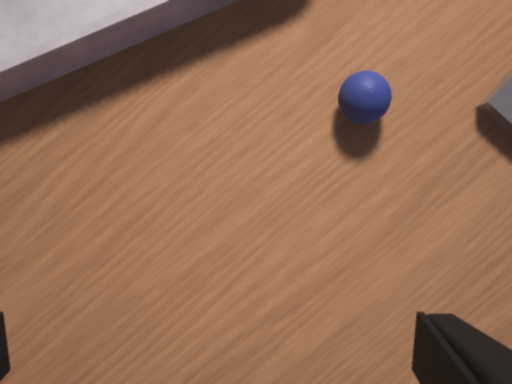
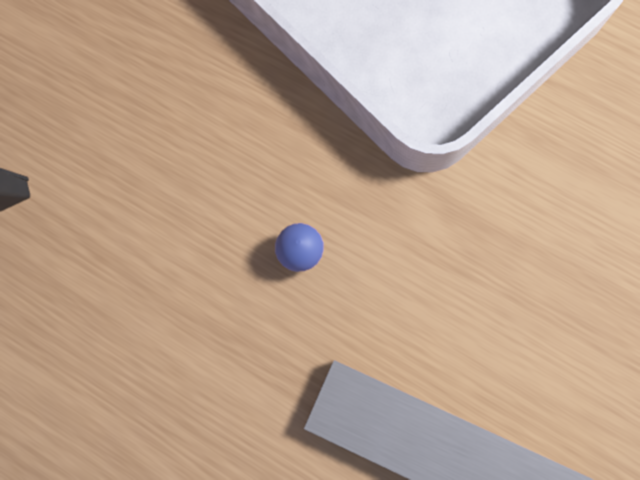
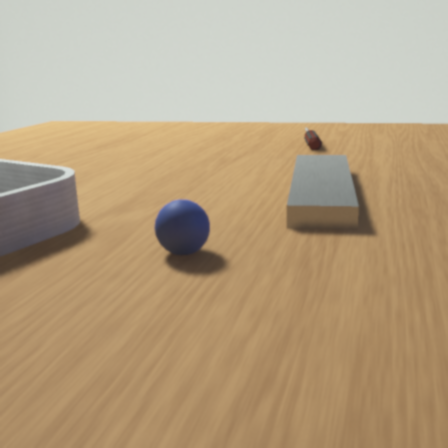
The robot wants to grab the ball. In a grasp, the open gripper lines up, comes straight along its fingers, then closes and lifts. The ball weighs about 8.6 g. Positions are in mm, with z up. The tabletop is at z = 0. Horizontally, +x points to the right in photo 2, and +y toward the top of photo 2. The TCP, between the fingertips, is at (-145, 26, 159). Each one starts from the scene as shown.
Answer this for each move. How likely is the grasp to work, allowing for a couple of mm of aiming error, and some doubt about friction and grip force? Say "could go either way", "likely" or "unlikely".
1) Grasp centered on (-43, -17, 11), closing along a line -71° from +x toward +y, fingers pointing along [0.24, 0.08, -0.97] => could go either way
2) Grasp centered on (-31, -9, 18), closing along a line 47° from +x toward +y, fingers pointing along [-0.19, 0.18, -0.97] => likely
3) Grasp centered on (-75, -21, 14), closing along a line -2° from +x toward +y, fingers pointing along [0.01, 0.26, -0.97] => unlikely
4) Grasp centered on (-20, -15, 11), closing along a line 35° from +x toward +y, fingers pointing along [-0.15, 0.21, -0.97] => likely
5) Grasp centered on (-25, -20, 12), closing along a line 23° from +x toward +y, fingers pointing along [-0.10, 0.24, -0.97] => likely
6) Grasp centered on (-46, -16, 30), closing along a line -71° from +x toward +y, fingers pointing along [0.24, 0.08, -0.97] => unlikely
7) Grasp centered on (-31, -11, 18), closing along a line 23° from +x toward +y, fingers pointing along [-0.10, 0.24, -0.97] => likely
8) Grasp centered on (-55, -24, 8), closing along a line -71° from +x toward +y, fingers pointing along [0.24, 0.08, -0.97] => unlikely
